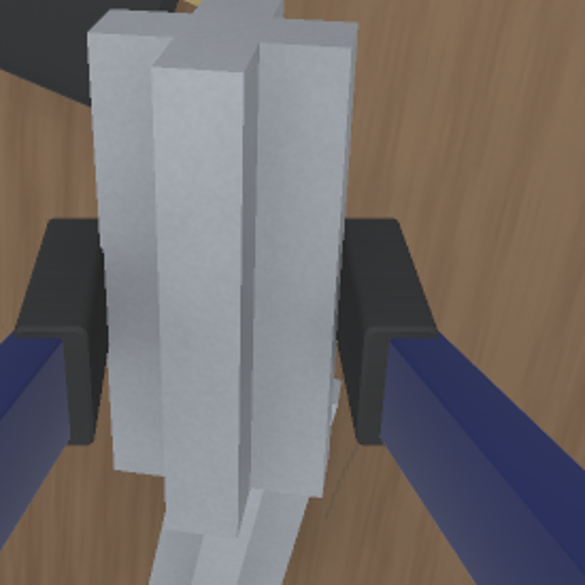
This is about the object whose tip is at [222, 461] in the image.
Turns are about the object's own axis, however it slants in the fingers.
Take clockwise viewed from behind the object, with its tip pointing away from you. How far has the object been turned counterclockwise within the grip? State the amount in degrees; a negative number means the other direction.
-11

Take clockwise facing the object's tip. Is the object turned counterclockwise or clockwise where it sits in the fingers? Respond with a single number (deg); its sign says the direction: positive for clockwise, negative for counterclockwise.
-11

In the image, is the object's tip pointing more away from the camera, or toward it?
away
